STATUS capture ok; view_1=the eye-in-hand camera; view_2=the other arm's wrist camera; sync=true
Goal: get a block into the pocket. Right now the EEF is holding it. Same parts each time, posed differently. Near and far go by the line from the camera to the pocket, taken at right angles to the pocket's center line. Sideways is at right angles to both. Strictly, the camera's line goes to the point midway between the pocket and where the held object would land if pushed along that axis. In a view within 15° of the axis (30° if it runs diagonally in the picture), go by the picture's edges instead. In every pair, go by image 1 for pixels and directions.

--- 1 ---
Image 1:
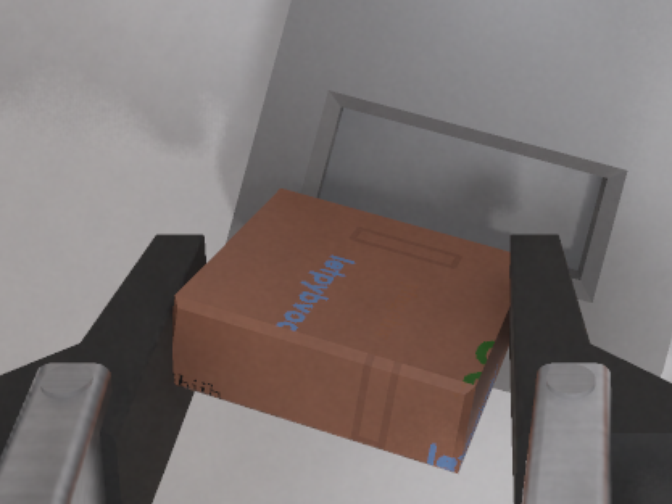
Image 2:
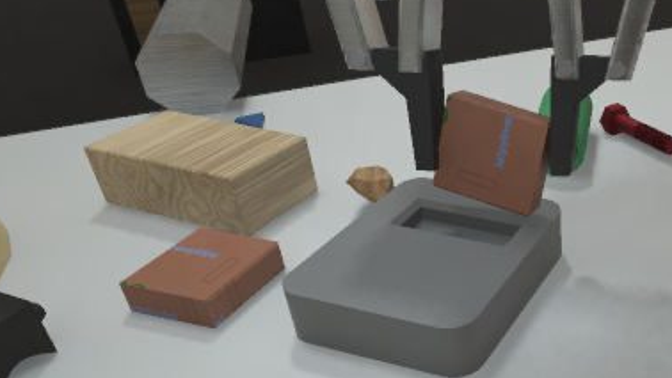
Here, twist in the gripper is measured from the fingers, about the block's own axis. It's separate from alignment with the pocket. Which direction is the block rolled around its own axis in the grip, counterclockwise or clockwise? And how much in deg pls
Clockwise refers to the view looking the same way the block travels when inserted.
clockwise, 11°
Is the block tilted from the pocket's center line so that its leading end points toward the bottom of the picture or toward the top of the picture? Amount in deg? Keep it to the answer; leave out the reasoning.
up, 11°
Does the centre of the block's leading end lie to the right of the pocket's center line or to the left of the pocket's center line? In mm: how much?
left, 7.7 mm
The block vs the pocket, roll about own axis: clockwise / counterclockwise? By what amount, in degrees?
counterclockwise, 3°
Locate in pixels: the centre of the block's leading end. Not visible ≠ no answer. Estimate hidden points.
(398, 256)
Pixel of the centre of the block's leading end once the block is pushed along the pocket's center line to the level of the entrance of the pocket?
(401, 245)

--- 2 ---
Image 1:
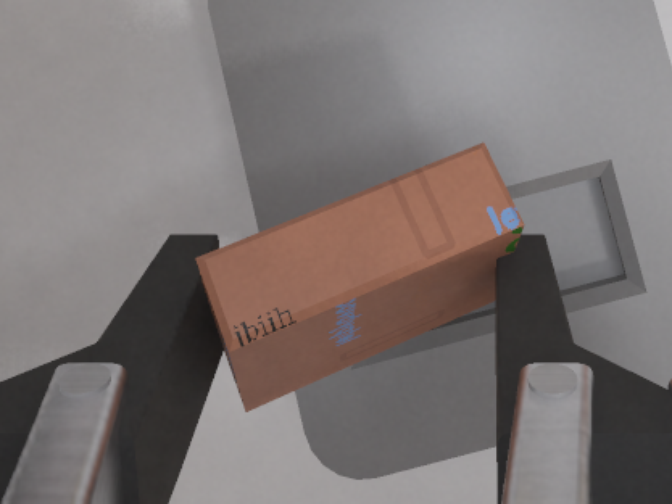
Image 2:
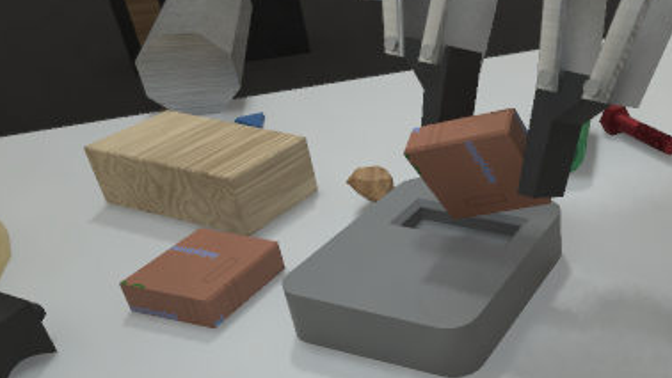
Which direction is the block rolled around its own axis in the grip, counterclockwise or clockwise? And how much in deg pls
counterclockwise, 25°
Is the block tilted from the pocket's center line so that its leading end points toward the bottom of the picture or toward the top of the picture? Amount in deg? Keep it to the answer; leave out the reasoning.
down, 25°
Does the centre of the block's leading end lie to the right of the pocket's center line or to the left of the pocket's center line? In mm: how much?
left, 15.1 mm
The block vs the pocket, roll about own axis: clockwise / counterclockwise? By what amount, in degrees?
counterclockwise, 10°
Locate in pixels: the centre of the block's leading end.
(358, 317)
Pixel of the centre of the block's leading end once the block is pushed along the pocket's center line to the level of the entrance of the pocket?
(368, 304)

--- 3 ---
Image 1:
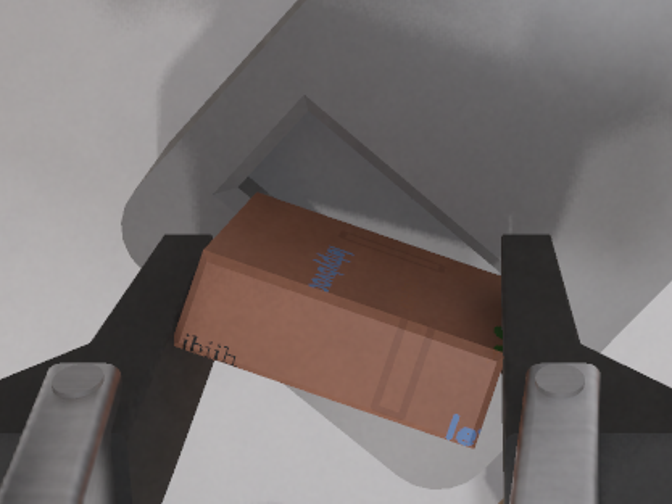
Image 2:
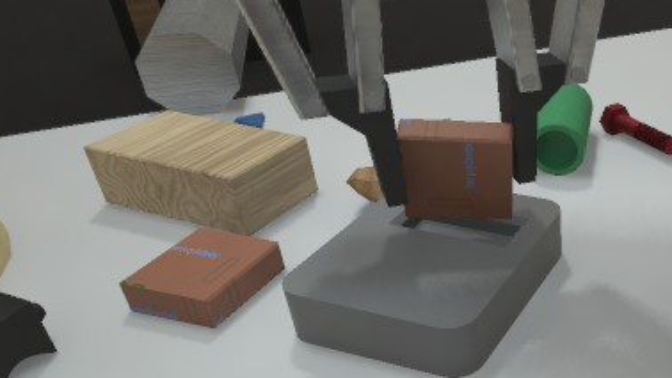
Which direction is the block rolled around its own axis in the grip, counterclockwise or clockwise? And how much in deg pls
clockwise, 19°
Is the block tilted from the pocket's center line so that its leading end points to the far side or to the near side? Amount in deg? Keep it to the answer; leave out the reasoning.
far side, 11°
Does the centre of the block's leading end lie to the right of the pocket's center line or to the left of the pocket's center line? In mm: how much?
left, 0.7 mm
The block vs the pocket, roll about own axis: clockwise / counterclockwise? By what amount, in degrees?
counterclockwise, 23°
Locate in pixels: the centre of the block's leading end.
(367, 271)
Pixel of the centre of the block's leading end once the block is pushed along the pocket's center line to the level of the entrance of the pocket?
(369, 261)

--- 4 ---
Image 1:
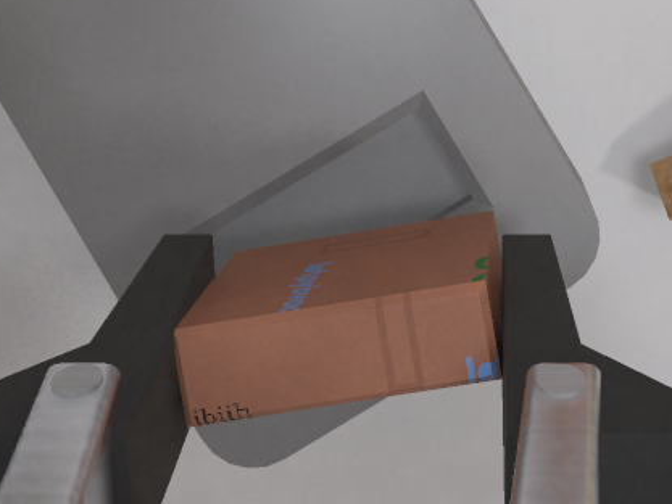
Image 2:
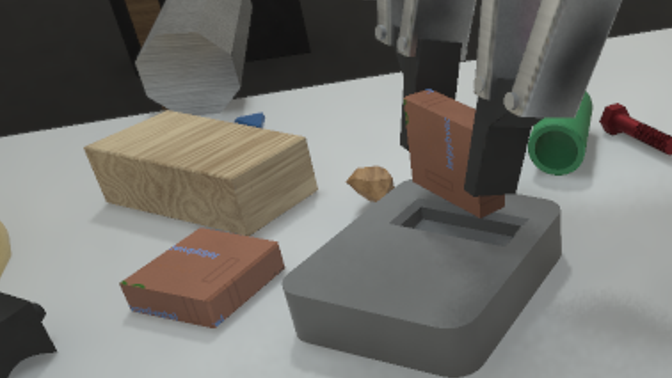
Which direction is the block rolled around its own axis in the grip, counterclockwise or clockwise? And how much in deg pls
counterclockwise, 10°
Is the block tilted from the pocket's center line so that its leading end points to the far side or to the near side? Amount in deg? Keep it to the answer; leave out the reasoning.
near side, 2°
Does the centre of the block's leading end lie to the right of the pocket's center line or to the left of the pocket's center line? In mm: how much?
right, 7.7 mm
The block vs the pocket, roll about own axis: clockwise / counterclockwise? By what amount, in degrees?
clockwise, 21°
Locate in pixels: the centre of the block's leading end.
(372, 269)
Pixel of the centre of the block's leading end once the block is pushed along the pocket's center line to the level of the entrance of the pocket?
(376, 259)
